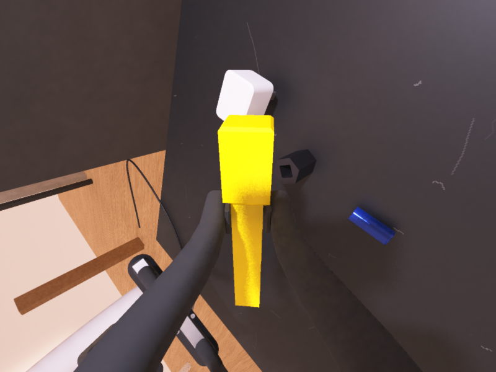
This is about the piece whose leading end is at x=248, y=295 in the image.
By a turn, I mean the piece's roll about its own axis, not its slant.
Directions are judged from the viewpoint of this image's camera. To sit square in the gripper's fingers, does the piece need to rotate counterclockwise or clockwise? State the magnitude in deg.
5° counterclockwise
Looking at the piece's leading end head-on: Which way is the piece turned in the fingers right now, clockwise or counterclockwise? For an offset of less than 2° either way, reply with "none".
counterclockwise
